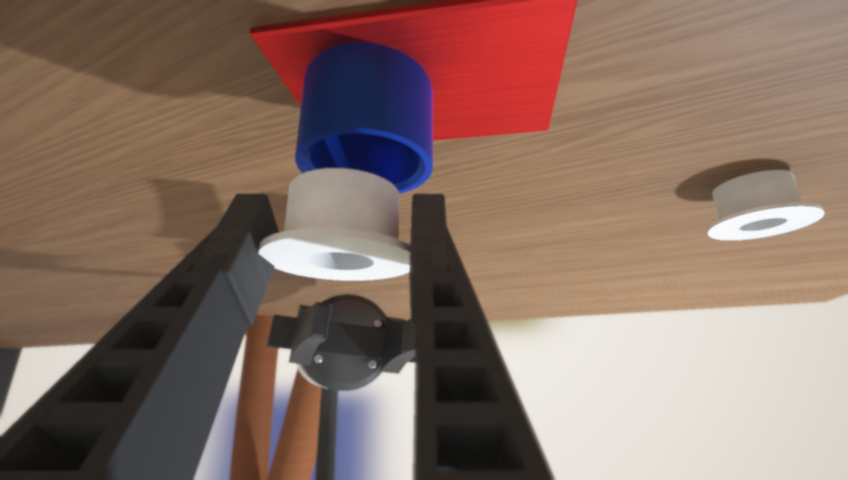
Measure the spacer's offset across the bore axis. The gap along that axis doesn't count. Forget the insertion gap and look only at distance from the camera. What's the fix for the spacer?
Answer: Move it toward the camera.

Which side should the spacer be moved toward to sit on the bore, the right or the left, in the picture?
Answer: right

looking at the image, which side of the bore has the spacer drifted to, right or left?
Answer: left

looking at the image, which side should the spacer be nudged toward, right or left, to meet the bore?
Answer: right
